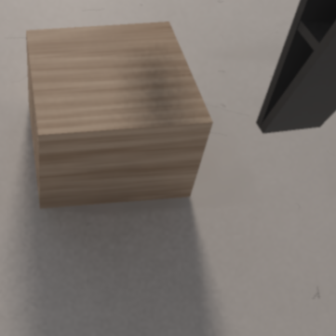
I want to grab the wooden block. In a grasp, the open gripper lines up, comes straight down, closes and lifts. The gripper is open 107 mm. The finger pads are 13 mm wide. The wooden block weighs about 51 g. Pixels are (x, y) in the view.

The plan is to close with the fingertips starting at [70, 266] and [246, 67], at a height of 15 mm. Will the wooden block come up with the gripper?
No.
